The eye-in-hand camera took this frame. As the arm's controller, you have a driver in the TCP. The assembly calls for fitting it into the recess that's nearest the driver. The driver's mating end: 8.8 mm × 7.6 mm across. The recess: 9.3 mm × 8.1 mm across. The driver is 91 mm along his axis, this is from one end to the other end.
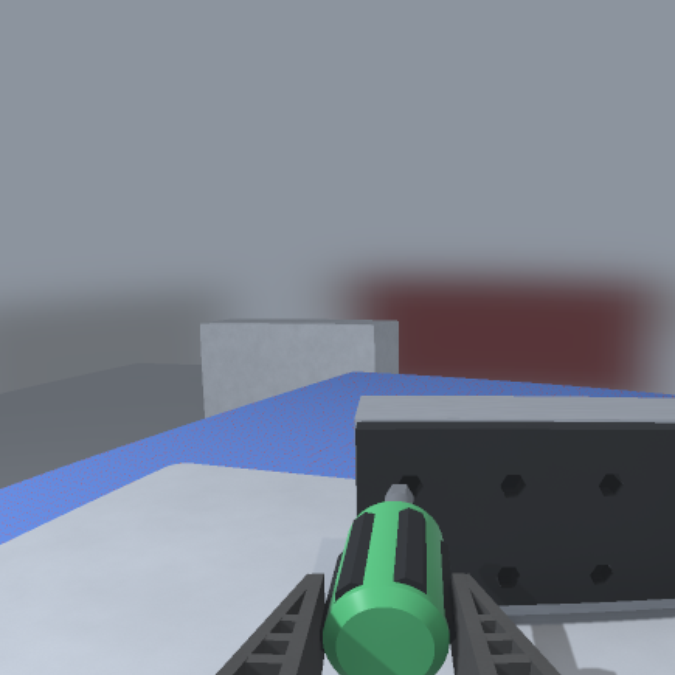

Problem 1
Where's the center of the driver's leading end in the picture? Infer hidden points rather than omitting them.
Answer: [399, 495]

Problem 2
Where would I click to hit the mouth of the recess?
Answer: [410, 487]

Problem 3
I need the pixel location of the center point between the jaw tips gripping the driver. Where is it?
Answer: [388, 607]

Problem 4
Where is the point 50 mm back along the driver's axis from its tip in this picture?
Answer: [393, 562]

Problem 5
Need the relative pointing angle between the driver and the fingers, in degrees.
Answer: 3 degrees

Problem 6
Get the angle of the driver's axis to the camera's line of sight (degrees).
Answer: 20 degrees

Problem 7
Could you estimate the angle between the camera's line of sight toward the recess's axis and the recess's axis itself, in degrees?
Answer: 18 degrees

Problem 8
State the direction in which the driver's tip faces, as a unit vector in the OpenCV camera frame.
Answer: [0.05, -0.29, 0.96]

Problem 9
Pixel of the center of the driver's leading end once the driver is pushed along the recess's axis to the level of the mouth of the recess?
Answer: [399, 483]

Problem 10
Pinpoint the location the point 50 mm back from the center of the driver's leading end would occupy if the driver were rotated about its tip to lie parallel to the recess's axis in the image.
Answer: [400, 558]

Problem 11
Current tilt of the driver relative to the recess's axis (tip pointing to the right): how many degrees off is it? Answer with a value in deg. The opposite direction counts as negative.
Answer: 2

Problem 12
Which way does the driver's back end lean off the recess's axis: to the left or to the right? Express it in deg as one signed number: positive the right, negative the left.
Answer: -2

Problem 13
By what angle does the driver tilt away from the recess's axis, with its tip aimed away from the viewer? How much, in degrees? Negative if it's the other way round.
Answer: -1

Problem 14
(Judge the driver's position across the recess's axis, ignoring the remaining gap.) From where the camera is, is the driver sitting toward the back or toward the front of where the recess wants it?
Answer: front

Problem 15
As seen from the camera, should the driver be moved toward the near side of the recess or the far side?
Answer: far

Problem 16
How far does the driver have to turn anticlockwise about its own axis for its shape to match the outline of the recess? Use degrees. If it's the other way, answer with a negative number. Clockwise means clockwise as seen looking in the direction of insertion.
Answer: 0

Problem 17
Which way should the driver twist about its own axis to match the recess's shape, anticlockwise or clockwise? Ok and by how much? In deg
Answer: 0 degrees
